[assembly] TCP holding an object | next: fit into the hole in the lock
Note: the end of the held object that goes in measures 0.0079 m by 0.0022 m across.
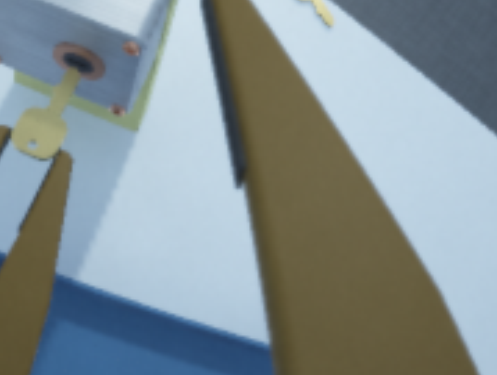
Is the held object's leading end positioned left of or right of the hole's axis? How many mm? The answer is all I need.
Left, 0.2 mm
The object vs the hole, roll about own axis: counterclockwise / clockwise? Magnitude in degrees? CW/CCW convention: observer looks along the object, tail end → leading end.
Can't tell exactly from this view: probably between 20° clockwise and 46° counterclockwise. I'd look again from closer, or from another side.
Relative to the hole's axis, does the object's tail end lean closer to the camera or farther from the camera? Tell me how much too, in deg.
0°
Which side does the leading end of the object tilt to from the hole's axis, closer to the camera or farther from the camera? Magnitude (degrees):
0°
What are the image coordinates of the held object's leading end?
(74, 69)
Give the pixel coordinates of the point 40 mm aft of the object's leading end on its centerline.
(29, 151)
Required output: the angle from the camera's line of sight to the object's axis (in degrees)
63°
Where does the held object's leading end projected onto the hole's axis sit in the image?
(74, 69)
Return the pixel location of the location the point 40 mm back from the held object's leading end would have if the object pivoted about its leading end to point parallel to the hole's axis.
(31, 152)
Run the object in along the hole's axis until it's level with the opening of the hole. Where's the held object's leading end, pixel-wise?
(77, 63)
